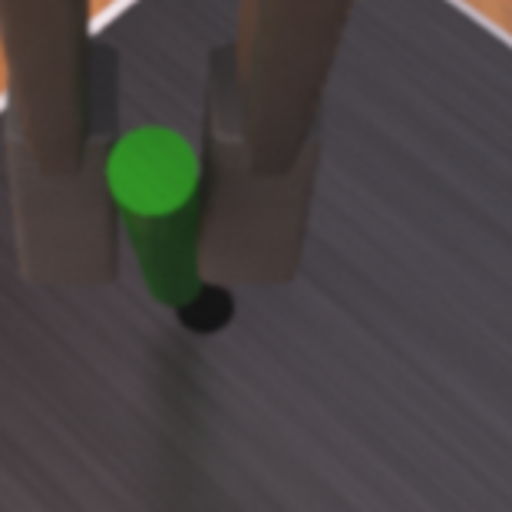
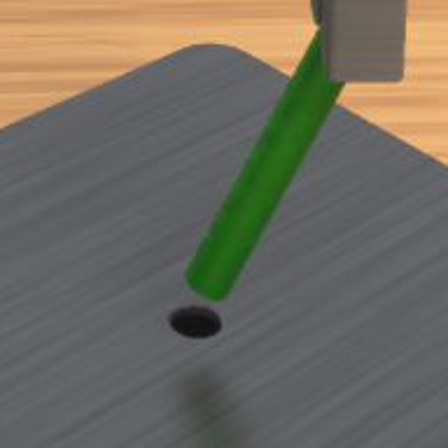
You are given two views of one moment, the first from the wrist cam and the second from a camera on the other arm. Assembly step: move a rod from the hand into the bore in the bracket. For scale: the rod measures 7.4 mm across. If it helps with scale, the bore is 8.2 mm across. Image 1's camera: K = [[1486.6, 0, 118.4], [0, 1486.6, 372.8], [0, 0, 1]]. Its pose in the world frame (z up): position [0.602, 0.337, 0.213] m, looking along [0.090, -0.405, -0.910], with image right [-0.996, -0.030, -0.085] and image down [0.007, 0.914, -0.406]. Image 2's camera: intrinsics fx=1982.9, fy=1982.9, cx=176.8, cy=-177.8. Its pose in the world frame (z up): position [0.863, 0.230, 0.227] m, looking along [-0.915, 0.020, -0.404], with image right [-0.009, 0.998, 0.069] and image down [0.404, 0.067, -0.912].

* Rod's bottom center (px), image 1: (173, 279)
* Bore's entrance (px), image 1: (205, 306)
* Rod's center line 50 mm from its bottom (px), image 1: (161, 216)
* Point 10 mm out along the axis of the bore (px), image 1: (202, 272)
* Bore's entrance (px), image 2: (195, 321)
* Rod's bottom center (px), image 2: (206, 284)
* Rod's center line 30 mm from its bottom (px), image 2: (290, 130)
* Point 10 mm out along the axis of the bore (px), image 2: (200, 269)
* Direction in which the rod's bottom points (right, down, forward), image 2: [-0.41, 0.84, 0.34]
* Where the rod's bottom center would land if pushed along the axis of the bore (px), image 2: (201, 336)
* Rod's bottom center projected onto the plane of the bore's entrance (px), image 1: (177, 312)
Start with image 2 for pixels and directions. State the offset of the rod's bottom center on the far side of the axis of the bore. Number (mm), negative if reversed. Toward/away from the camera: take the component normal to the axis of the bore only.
-3.7
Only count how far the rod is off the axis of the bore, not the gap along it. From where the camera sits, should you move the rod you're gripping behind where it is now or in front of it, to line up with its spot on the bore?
Behind
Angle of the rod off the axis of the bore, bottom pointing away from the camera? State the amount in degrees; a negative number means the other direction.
-3
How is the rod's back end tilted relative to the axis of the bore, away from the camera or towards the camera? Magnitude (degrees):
Away, 3°
